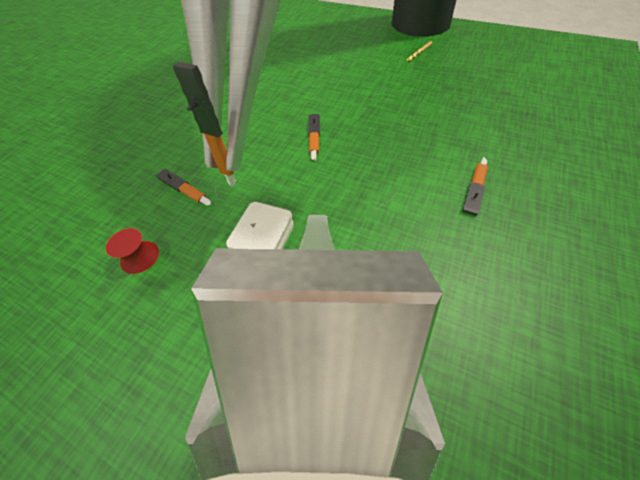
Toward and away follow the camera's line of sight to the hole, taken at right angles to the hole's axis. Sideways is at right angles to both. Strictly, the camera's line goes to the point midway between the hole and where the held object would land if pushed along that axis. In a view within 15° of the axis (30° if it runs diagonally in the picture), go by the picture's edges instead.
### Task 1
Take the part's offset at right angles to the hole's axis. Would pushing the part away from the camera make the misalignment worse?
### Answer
No
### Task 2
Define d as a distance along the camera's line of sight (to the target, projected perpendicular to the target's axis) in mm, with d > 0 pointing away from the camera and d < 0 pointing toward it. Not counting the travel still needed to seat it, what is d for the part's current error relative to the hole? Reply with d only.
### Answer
-3
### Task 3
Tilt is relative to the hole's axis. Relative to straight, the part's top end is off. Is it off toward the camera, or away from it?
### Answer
away
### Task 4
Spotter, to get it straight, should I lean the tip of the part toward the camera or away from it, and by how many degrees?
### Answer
Away from the camera, 4°
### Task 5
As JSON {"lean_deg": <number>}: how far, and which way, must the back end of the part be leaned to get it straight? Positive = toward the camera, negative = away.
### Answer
{"lean_deg": 4}
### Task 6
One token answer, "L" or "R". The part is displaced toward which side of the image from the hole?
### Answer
L
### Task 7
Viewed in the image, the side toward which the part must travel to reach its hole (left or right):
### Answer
Right
